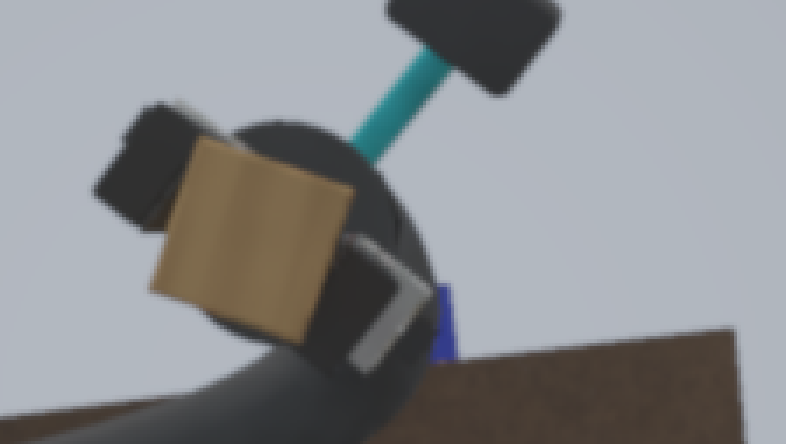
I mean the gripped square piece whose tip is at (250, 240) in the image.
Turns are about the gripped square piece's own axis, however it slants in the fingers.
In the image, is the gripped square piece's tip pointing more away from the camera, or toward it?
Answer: Toward

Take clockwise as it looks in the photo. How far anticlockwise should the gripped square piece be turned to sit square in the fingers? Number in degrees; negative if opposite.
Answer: -18

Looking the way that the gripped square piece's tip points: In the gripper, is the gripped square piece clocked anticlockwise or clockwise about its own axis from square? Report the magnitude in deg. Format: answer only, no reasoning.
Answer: Clockwise, 18 deg

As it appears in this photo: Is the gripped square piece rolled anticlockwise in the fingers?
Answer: Yes
